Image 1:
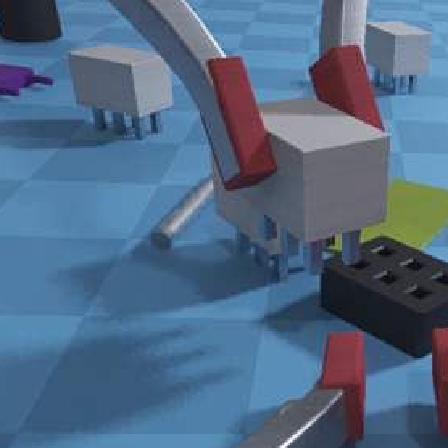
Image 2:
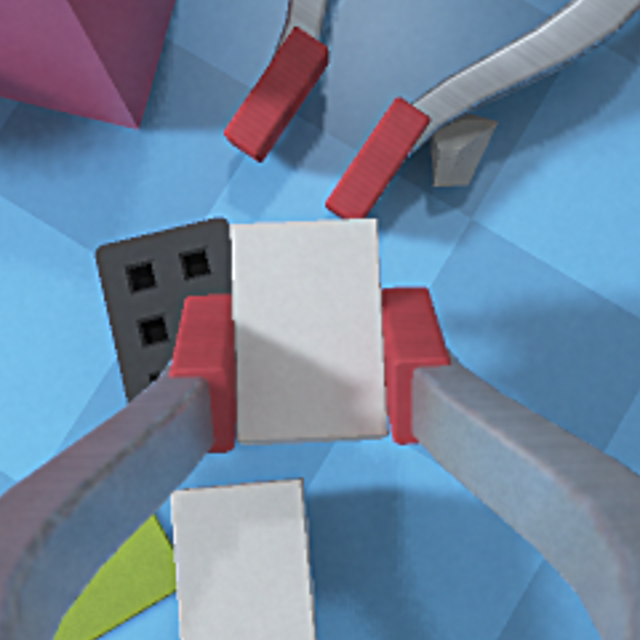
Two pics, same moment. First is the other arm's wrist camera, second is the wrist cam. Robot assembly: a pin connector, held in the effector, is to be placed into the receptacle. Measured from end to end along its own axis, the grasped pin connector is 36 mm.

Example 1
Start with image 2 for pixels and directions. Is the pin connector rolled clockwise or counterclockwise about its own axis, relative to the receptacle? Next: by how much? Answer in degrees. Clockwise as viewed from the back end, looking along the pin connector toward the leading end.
clockwise, 11 deg
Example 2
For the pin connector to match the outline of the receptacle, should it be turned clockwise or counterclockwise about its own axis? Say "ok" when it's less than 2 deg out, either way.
counterclockwise
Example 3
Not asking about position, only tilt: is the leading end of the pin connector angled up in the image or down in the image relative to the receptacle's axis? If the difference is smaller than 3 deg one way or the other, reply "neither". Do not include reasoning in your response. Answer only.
neither
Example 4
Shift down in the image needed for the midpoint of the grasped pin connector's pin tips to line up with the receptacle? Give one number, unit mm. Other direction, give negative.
-7.3
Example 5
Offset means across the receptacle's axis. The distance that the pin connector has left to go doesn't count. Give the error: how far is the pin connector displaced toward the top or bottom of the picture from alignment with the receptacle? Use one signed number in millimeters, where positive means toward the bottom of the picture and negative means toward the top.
+7.3 mm
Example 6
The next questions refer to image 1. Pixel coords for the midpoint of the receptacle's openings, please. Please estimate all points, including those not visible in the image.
(401, 270)
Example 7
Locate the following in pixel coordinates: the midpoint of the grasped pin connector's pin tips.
(308, 248)
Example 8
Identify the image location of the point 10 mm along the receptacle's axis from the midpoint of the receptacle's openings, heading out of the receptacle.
(403, 240)
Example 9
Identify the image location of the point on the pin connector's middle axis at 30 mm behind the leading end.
(307, 144)
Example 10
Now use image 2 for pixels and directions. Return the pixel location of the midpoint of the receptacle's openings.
(181, 323)
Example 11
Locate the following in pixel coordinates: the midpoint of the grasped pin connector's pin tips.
(309, 352)
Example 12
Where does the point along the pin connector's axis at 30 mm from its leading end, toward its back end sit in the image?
(308, 333)
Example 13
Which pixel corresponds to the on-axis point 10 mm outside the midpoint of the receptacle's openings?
(175, 317)
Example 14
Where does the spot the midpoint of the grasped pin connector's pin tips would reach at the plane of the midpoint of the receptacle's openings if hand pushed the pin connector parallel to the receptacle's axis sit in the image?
(310, 357)
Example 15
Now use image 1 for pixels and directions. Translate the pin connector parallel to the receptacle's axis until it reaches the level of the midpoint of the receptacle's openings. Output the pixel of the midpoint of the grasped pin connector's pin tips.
(309, 281)
